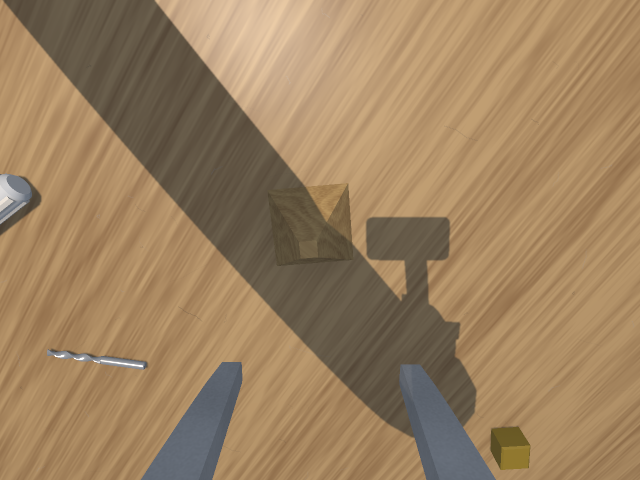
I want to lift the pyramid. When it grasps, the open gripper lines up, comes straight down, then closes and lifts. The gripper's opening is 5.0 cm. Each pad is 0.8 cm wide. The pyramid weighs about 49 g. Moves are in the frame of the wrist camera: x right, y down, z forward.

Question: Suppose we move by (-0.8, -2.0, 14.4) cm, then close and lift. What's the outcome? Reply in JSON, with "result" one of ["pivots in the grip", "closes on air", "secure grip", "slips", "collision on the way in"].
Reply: {"result": "closes on air"}

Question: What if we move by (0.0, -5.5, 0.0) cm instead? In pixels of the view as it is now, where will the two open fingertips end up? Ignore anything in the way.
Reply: (242, 197) and (399, 198)

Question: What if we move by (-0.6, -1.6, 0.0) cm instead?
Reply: (222, 321) and (380, 323)

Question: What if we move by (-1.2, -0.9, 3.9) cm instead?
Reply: (230, 318) and (351, 320)

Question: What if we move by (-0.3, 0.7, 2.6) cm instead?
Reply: (248, 366) and (378, 368)
